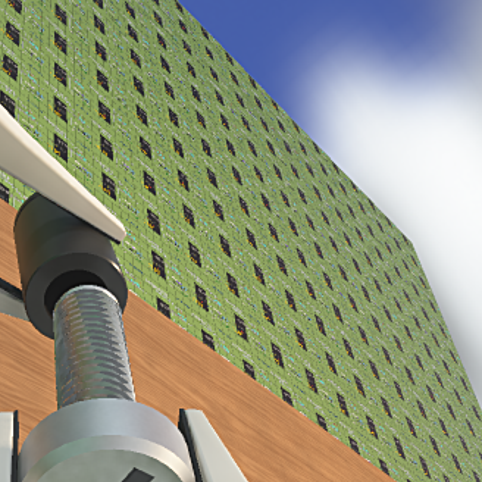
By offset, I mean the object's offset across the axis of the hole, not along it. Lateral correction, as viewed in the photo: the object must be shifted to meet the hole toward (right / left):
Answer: Left
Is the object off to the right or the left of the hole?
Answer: It's off to the right.
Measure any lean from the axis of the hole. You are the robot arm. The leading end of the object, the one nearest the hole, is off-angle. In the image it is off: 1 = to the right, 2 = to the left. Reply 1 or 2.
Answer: 1
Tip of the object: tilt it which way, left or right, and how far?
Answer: 5° to the left
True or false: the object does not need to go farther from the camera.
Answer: False
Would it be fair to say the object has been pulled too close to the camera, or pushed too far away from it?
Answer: pulled
